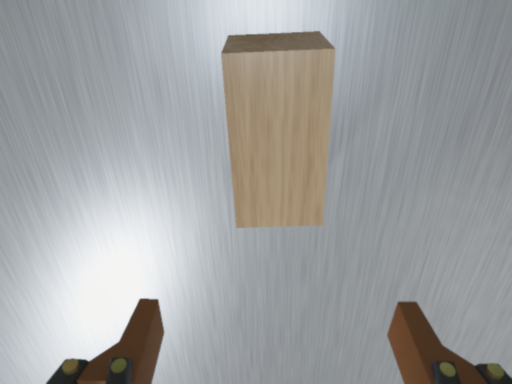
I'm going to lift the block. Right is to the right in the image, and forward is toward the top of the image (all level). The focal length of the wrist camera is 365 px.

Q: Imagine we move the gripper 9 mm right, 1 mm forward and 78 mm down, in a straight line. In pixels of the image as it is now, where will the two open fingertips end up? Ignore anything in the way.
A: (207, 204) and (366, 206)

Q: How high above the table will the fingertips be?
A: 69 mm

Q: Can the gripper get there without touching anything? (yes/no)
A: yes
